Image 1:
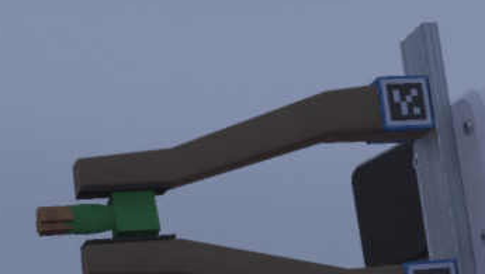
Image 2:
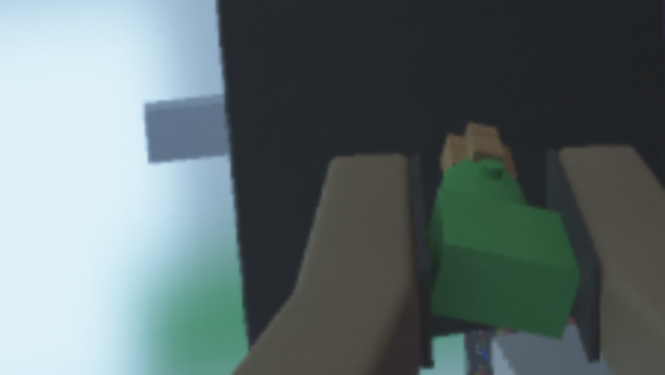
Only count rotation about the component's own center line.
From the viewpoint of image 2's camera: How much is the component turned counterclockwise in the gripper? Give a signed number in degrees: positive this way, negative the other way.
-15
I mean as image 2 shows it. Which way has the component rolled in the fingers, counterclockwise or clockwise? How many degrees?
15° clockwise
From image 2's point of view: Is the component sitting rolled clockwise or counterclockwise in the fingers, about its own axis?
Clockwise
